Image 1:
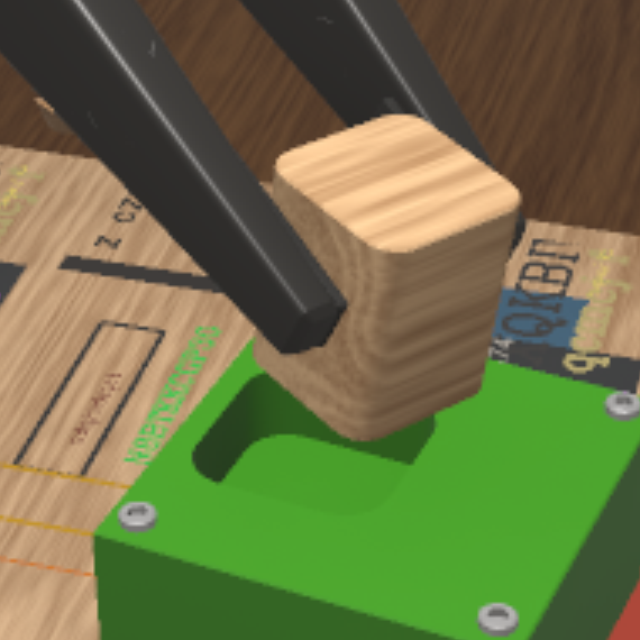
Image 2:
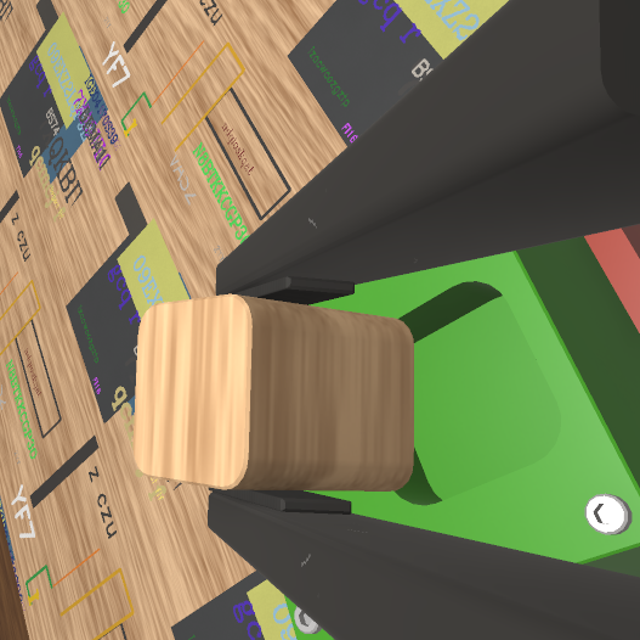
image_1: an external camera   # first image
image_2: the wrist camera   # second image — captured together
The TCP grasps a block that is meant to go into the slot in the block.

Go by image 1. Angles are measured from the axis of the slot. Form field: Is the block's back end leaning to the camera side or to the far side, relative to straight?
The back end leans 3° to the camera side.
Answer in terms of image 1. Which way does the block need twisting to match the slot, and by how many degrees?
Counterclockwise, 26°
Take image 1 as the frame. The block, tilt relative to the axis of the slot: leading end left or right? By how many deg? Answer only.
left, 6 degrees
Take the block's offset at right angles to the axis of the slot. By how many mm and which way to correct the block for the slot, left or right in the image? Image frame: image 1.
8.4 mm left
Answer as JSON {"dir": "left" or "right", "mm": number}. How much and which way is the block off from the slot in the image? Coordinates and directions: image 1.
{"dir": "right", "mm": 8.4}
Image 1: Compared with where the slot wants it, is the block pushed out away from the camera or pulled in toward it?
Pulled in
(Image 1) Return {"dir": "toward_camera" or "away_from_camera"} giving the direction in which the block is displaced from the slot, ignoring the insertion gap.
{"dir": "toward_camera"}
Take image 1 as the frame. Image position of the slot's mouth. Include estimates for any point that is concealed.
(314, 439)
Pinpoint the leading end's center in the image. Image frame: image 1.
(366, 369)
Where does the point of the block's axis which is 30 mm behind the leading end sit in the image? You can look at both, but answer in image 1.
(392, 214)
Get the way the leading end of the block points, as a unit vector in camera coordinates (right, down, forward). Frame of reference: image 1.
[-0.09, 0.71, 0.70]
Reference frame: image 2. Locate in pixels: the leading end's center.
(346, 402)
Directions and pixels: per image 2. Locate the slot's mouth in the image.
(444, 393)
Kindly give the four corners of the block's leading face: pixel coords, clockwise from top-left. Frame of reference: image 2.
(291, 327), (414, 318), (413, 491), (288, 475)
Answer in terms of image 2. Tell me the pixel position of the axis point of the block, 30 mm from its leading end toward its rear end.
(217, 392)
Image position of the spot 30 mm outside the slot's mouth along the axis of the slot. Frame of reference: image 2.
(343, 373)
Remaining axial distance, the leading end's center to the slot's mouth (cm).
1.71 cm
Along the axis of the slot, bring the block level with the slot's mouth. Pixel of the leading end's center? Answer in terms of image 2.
(402, 411)
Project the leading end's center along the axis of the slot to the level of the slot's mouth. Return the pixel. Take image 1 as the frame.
(364, 454)
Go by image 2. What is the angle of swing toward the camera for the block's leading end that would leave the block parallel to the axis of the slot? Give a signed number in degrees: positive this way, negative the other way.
-6
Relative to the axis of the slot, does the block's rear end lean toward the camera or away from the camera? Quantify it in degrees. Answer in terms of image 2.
away, 6 degrees
